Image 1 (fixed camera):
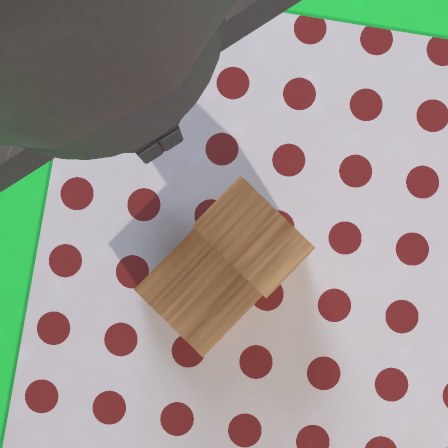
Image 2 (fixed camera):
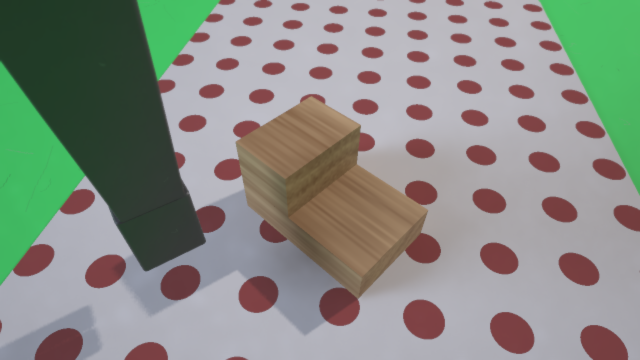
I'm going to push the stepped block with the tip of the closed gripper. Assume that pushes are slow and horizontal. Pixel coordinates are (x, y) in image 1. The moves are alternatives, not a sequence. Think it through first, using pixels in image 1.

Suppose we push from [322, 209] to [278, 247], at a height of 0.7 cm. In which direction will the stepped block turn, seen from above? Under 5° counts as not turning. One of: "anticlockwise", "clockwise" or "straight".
Center of mass: [232, 257]
Looking along the push, its line passes 1.2 cm left of the center of mass.
Pushing on the left turns it clockwise.
Answer: clockwise

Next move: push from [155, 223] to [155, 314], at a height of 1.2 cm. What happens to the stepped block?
Center of mass: [232, 257]
Looking along the push, its line passes 3.6 cm right of the center of mass.
Pushing on the right turns it counterclockwise.
Answer: It slides, and turns counterclockwise by about 30° (seen from above).
